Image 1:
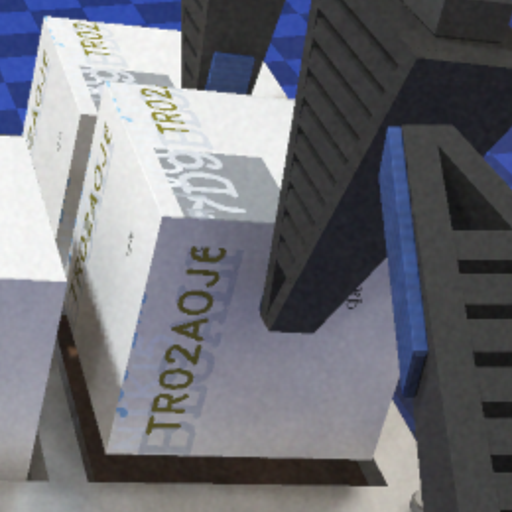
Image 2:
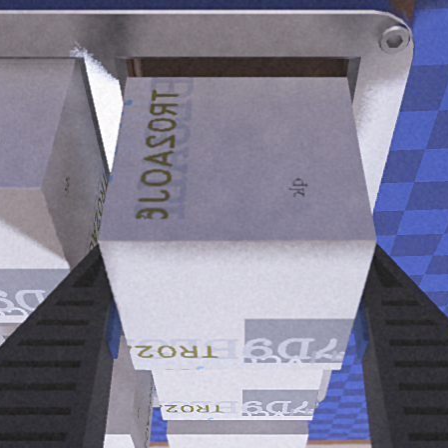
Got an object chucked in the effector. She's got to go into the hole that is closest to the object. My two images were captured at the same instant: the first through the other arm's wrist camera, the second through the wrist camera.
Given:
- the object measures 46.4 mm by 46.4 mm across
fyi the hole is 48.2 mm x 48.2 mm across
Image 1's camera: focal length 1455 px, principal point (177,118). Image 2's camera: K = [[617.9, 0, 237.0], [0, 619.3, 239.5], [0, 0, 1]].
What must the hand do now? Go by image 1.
It's lined up and straight, so slide it straight in.
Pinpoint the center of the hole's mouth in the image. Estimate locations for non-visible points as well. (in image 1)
(204,387)
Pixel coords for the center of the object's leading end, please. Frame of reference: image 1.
(208,372)
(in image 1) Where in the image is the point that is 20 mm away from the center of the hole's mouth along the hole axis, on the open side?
(229,293)
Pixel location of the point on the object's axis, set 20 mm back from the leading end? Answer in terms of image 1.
(233,277)
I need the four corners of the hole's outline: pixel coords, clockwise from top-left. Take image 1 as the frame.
(52,305), (290,317), (373,478), (97,473)
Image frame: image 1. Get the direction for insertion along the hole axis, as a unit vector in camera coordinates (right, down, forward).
[-0.21, 0.89, 0.41]
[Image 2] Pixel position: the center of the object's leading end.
(237,157)
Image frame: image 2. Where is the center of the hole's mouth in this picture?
(237,148)
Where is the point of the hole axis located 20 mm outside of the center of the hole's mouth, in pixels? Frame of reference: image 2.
(237,210)
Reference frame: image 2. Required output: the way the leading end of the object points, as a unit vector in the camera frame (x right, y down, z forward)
[0.00, -0.78, 0.62]
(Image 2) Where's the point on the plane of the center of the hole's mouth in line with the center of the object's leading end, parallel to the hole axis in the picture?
(237,148)
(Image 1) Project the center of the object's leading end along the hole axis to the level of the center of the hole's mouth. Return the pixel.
(204,386)
